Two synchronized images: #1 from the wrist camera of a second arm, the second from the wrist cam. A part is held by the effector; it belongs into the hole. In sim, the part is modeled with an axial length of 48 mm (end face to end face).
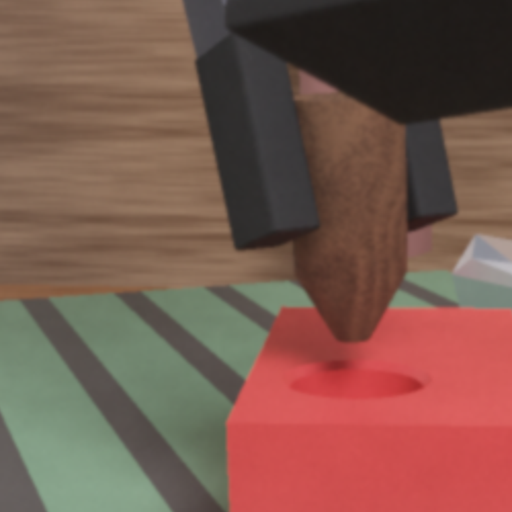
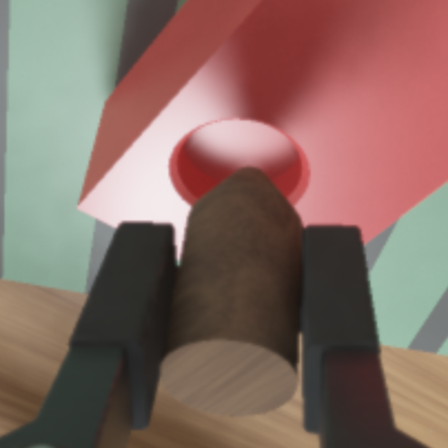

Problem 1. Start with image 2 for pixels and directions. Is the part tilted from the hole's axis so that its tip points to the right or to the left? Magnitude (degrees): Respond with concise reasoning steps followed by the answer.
Tip at [250, 179]
30 mm back along its center line: [237, 295]
If it were straight, that would be at [243, 295]
The difference has a component of 5.4 px to the left
At about 5.55 px/mm, that's 5.4 / 5.55 = 1.0 mm
Its tail end leans asin(1.0 / 30) = 2° that way, so its tip points to the right
Answer: Right, 2°

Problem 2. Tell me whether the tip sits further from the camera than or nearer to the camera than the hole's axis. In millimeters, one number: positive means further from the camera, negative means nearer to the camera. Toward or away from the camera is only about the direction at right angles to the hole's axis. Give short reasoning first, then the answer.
Image 2: tip at [250, 179], hole at [239, 173]
Image 1: tip at [353, 338], hole at [356, 378]
Let g be the gap along the axis, d the offset away from image 2's camera, and s the offset to the right in image 2
s ≈ 2.4 mm
In image 2 it looks 1.0 mm out along the axis: 0.69 g + 0.72 d - 0.01 s = 1.0
In image 1 it looks 8.2 mm out along the axis: 0.97 g - 0.22 d + 0.13 s = 8.2
Solving: g = 6.9 mm, d = -5.2 mm
Answer: -5.2
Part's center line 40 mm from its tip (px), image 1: [346, 138]
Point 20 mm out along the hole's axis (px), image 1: [356, 280]
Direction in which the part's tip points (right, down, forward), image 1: [0.02, 0.93, 0.37]
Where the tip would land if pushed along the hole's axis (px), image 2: [251, 156]
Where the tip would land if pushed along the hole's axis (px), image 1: [353, 371]
